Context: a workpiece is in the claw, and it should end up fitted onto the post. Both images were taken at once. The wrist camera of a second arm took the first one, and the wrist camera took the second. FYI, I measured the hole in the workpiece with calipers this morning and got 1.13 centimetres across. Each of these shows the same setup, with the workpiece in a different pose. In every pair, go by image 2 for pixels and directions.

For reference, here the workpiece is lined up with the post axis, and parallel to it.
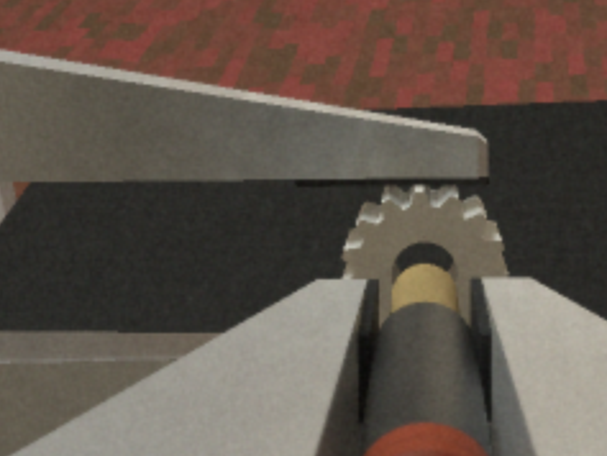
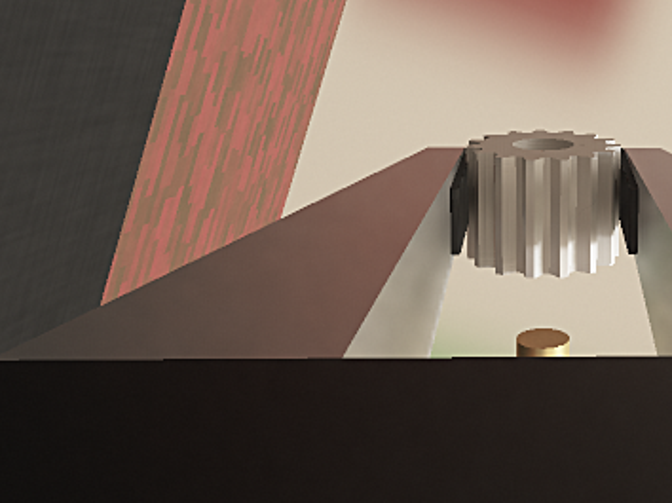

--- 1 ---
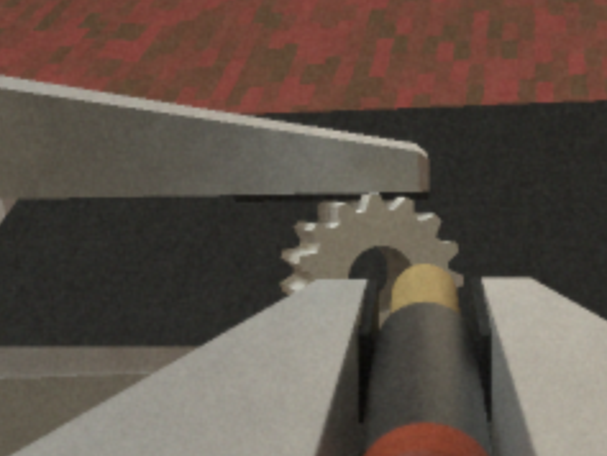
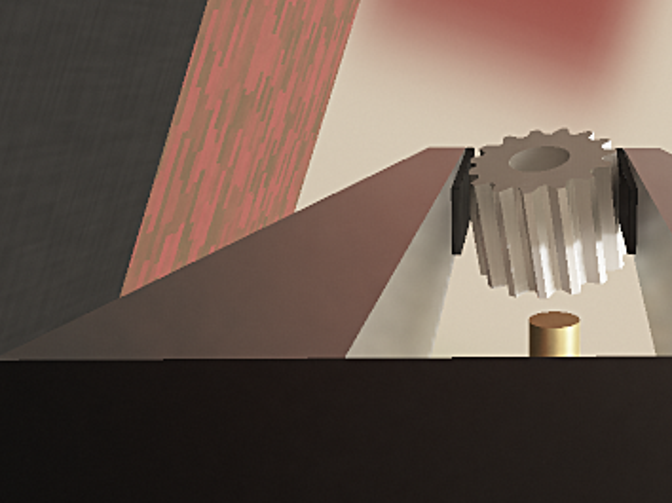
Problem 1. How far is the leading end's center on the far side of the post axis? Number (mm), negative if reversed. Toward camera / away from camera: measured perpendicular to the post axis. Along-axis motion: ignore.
-7
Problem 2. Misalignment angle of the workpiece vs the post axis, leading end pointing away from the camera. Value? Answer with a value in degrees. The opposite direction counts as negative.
+14
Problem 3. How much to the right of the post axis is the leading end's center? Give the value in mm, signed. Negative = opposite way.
0
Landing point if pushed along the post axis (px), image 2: (553, 331)

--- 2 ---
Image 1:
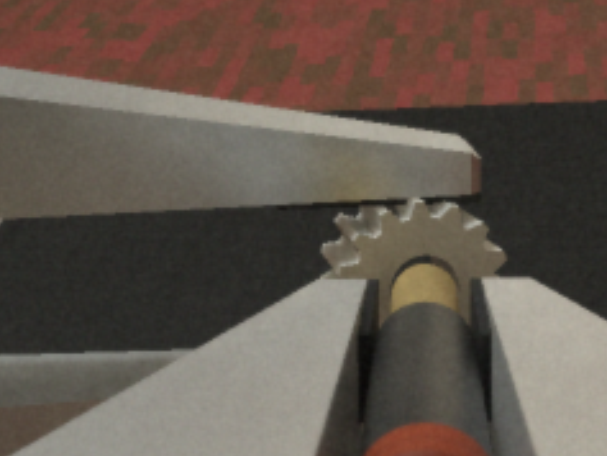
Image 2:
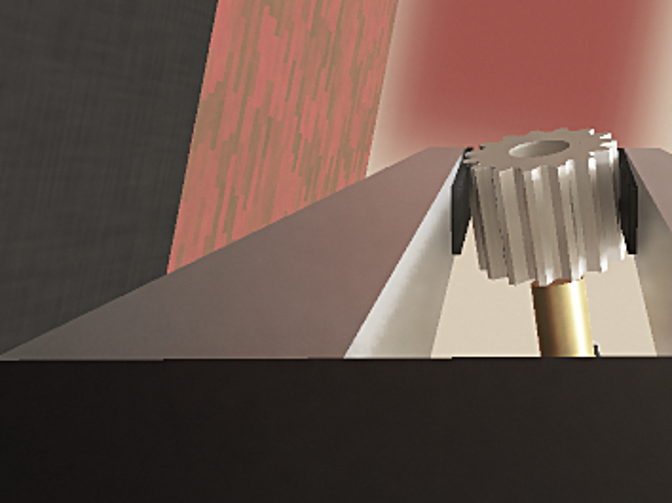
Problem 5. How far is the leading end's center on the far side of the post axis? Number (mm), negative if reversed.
0
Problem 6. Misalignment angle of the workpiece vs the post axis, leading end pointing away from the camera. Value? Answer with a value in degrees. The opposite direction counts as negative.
+12
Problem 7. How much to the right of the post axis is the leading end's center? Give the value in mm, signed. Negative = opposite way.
0
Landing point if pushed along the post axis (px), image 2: (557, 280)

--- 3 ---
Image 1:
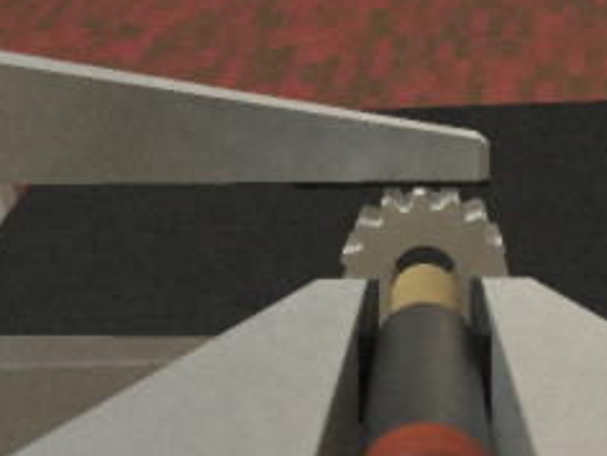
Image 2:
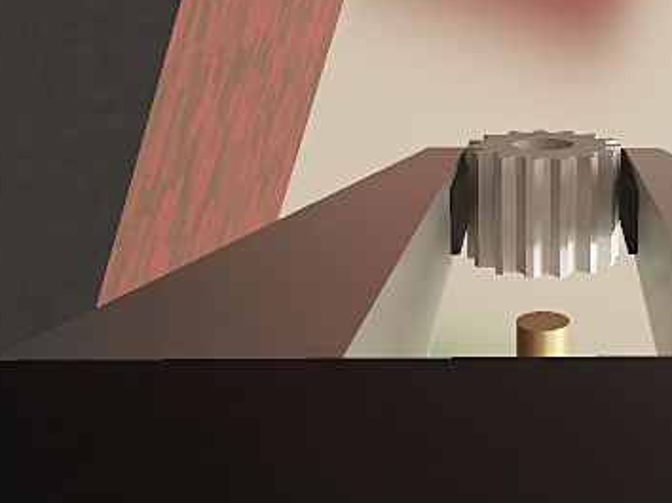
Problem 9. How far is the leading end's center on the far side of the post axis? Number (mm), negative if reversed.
0
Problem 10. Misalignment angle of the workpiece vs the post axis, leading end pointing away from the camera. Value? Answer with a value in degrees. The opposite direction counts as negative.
0
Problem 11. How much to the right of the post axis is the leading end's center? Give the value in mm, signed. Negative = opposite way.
0
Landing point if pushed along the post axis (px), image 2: (543, 321)

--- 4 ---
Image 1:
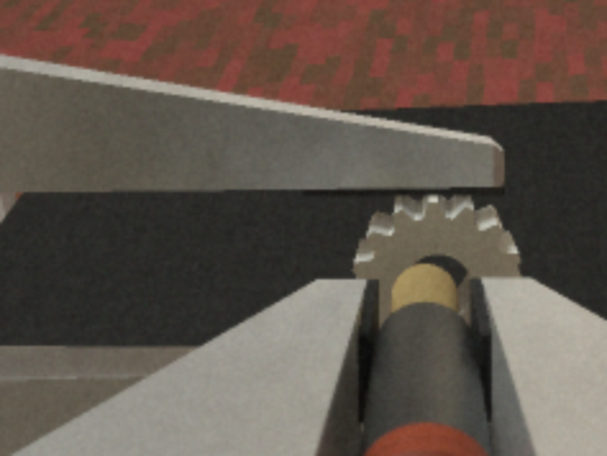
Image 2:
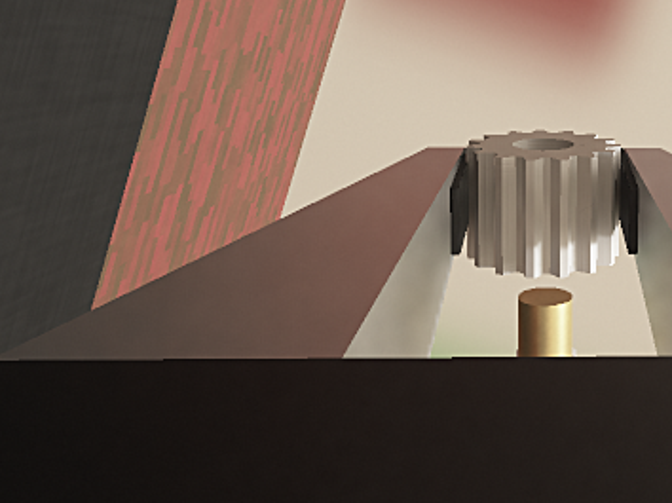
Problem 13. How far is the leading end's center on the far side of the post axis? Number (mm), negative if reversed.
+2
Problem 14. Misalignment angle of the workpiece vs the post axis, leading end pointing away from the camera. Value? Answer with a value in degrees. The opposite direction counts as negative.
0
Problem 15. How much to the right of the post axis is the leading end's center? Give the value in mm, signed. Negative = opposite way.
0
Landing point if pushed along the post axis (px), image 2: (543, 292)

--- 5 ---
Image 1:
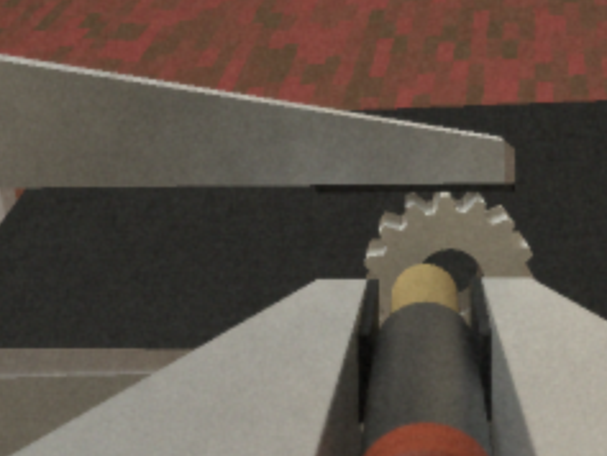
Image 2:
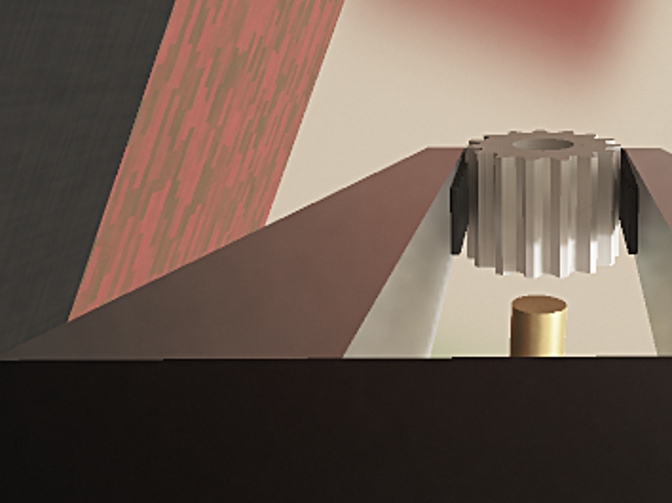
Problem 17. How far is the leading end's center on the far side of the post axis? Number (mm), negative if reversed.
+4
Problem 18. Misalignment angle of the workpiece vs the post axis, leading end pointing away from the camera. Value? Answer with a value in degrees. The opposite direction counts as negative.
+1
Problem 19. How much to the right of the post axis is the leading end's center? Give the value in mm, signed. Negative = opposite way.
0
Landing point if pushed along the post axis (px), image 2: (541, 296)
